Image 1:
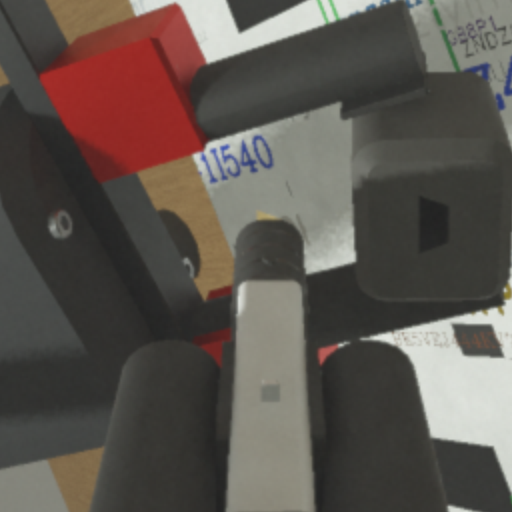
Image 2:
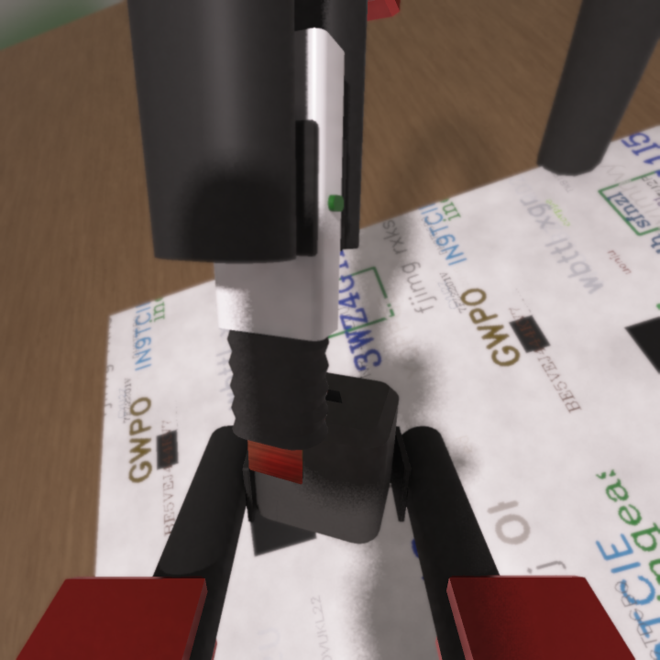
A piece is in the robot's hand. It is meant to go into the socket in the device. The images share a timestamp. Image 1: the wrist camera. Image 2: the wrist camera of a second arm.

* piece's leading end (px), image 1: (269, 236)
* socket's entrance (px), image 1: (434, 224)
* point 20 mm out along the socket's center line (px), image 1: (445, 308)
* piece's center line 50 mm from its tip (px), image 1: (269, 495)
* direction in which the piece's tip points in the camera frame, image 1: [-0.04, -0.39, 0.92]
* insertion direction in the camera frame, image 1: [0.06, -0.43, 0.90]
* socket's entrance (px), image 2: (322, 393)
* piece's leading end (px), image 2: (281, 470)
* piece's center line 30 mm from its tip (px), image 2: (277, 290)
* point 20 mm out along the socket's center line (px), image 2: (324, 310)
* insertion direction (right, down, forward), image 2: [-0.02, 0.93, 0.38]
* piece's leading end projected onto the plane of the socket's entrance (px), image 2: (281, 472)
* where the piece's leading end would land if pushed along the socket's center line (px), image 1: (269, 234)

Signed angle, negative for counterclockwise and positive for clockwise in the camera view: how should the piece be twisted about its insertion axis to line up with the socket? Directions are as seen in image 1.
-5°

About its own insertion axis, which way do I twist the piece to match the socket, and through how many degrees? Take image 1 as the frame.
Counterclockwise, through 5 degrees.

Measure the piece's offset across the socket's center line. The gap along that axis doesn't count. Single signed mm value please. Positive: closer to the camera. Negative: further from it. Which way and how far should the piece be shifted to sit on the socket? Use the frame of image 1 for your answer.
2.6

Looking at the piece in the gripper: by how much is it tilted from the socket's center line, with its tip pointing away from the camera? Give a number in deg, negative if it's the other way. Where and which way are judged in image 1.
3

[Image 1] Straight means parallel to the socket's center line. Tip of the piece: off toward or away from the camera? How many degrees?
Away, 3°

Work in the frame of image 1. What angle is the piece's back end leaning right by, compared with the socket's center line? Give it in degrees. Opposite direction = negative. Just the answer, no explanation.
6
